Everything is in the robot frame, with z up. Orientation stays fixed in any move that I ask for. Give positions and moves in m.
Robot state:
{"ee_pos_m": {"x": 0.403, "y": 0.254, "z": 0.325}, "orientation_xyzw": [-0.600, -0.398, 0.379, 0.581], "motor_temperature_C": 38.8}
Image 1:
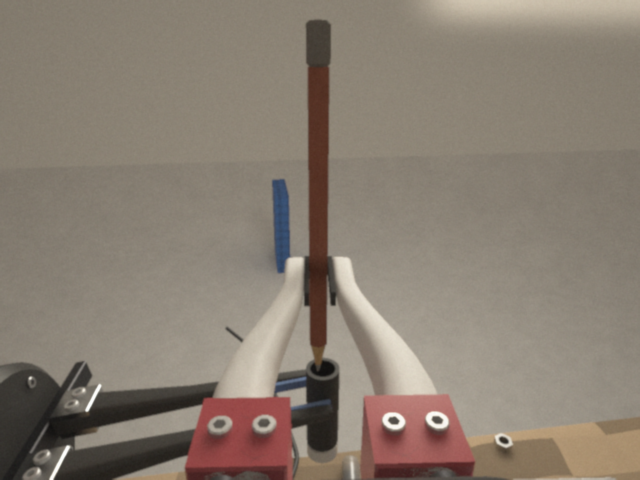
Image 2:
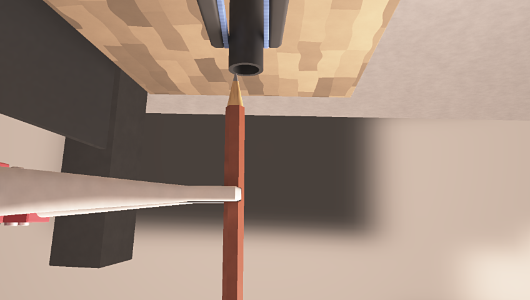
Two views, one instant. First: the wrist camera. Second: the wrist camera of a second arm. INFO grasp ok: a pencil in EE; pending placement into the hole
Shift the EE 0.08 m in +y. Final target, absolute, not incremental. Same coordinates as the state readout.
{"x": 0.403, "y": 0.334, "z": 0.325}
